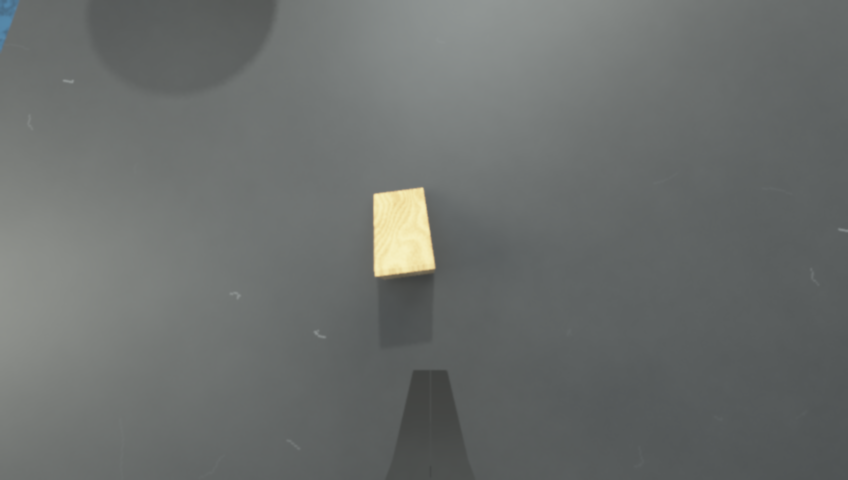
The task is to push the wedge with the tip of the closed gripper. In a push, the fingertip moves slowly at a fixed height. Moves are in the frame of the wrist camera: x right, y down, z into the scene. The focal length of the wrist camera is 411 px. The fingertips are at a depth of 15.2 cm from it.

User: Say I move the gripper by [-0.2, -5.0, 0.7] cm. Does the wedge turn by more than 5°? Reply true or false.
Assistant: true

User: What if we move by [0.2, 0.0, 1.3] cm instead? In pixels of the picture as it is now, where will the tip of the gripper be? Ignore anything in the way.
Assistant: [435, 365]

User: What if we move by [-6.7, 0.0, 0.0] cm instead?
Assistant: [248, 376]
